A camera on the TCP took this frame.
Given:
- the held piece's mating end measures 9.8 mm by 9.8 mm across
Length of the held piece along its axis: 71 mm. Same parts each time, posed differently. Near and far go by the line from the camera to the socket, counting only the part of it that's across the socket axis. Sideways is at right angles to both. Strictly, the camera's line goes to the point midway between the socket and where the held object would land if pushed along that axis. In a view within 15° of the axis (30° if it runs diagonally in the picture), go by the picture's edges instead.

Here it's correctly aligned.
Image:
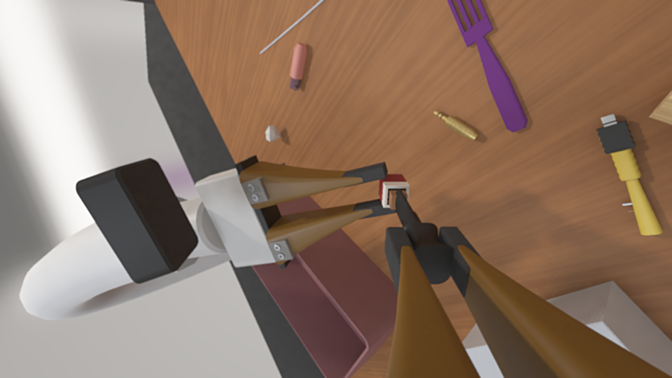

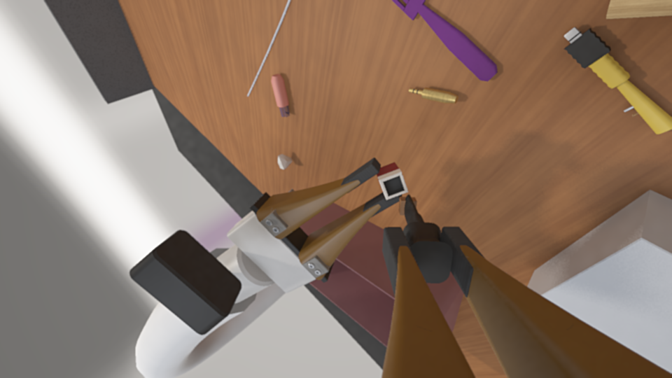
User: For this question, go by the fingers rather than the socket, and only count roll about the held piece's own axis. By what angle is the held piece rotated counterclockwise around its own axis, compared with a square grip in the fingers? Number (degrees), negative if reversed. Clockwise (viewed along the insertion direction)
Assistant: 0
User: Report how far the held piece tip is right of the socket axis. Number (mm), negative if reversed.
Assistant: 1.8
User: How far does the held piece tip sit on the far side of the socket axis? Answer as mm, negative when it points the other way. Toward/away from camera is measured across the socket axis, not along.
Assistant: 10.9
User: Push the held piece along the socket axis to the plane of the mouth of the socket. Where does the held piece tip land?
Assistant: (403, 197)

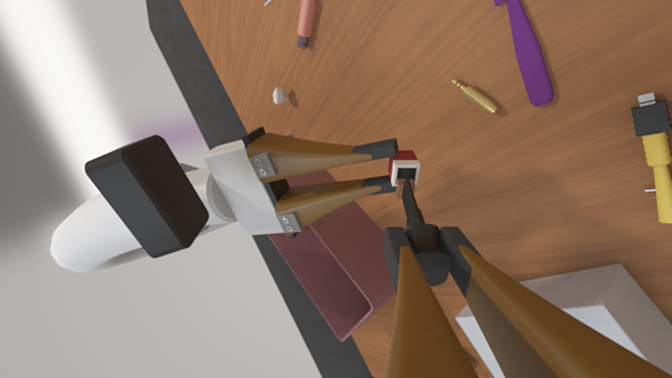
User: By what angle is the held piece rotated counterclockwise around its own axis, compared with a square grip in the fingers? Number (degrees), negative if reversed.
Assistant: 0
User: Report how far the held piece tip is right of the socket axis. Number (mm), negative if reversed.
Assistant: -3.1
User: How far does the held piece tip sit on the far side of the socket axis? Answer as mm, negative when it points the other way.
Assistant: 4.5
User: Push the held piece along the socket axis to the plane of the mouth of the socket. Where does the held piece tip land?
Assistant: (403, 183)

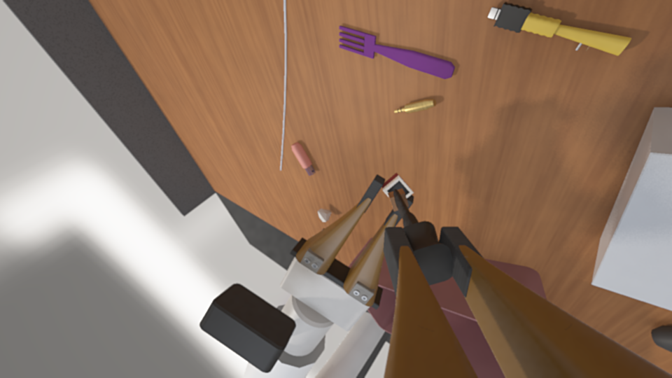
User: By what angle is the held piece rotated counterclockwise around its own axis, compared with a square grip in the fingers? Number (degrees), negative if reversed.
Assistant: 20
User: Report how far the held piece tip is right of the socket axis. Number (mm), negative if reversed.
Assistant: -3.6
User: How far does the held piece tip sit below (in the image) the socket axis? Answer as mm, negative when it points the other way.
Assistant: -1.2
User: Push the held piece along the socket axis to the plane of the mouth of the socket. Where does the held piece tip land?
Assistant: (393, 189)

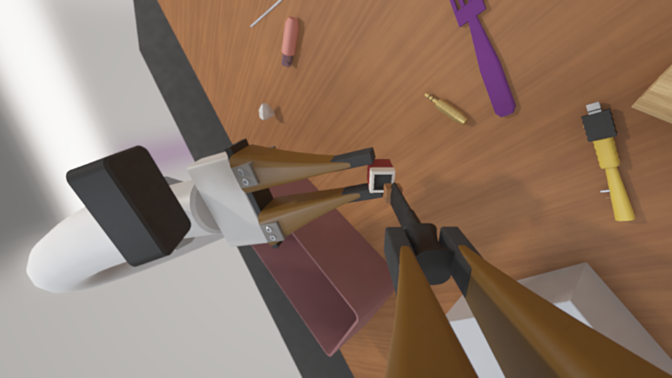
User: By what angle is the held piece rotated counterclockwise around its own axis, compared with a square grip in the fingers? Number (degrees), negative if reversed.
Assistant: 0
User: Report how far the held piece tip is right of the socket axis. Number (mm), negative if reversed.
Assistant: 3.5
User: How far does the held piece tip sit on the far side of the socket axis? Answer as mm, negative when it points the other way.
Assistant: 2.8
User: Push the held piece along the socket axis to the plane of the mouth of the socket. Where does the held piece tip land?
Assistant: (388, 184)
